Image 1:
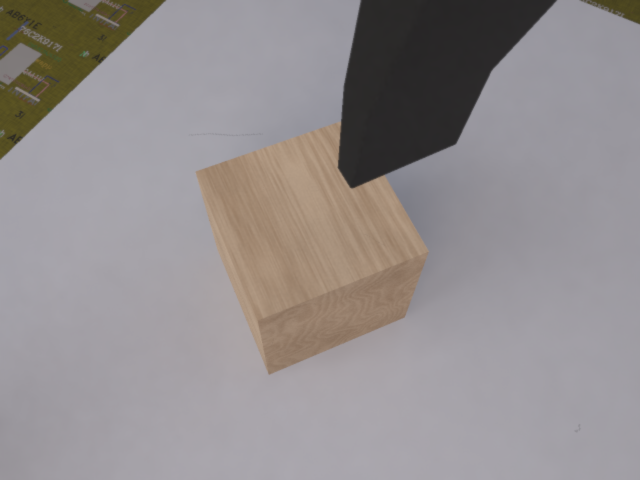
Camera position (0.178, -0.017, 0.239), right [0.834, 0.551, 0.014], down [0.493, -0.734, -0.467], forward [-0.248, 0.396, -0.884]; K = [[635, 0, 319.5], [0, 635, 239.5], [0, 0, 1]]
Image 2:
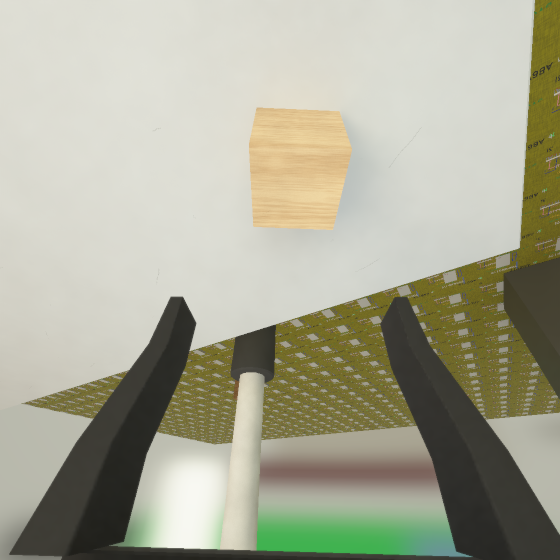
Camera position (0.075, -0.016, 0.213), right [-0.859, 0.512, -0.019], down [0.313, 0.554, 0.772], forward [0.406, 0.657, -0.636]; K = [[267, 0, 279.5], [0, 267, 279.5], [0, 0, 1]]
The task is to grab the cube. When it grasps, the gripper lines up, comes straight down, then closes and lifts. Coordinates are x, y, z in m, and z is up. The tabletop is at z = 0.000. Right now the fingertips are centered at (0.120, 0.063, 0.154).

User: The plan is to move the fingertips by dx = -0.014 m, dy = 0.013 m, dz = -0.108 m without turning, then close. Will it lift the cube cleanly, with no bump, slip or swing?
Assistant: No
